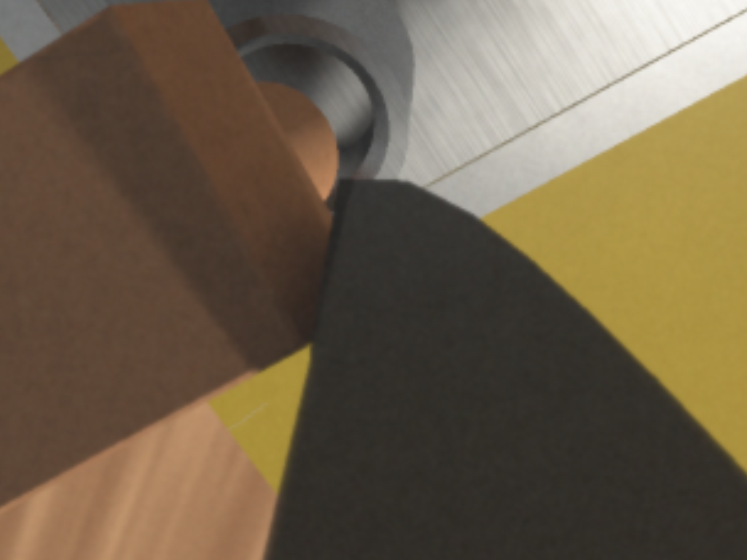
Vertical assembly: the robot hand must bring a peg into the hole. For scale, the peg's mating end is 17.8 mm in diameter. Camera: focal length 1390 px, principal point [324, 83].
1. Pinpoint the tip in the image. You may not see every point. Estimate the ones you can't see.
[264, 156]
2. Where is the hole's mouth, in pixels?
[289, 128]
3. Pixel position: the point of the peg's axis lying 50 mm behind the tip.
[109, 237]
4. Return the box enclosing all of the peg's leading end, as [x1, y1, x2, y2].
[193, 82, 337, 230]
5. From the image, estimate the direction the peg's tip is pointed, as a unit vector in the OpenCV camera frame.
[0.22, -0.08, 0.97]
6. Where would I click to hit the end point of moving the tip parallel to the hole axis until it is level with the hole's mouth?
[271, 134]
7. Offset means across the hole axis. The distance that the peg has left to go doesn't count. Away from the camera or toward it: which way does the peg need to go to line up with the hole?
toward
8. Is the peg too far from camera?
Yes
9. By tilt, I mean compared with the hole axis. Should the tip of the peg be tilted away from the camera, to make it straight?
No
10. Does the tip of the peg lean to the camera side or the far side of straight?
It leans to the far side, by 13.0°.
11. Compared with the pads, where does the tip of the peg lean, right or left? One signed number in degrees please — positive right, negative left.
7.2
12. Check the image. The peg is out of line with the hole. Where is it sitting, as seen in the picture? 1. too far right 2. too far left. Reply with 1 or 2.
2
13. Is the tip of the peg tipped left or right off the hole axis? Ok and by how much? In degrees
Right, 11.6 deg
